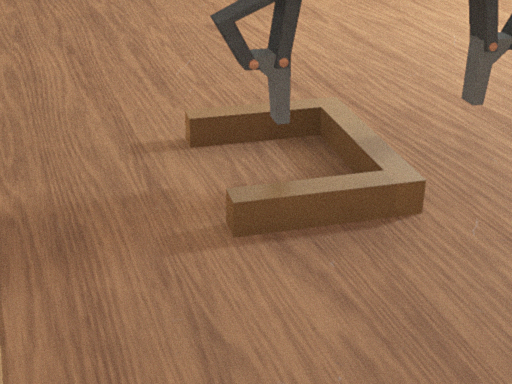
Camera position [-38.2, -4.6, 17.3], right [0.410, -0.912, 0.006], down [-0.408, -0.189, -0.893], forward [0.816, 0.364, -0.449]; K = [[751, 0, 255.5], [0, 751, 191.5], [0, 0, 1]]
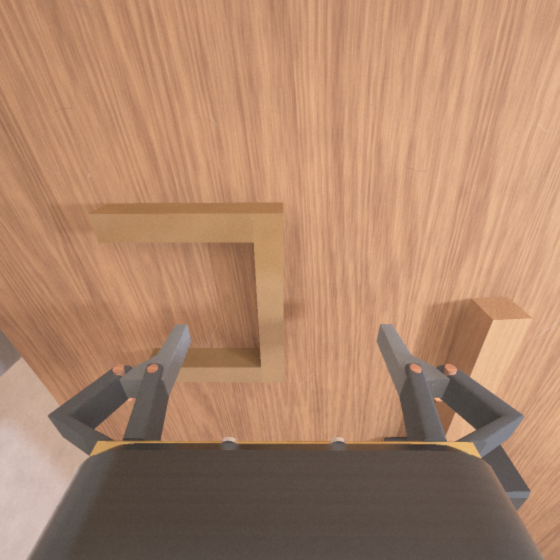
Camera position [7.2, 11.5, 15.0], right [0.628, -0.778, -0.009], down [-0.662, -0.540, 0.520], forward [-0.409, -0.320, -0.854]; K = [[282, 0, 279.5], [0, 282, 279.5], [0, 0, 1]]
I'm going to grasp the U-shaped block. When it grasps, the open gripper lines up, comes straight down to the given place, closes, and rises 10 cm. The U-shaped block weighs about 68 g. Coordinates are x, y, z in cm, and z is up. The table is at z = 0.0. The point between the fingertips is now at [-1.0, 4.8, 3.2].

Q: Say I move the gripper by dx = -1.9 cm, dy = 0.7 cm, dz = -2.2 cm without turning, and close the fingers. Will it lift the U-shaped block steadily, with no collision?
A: Yes.

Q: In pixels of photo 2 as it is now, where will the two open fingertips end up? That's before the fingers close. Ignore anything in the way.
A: [175, 322] and [338, 321]
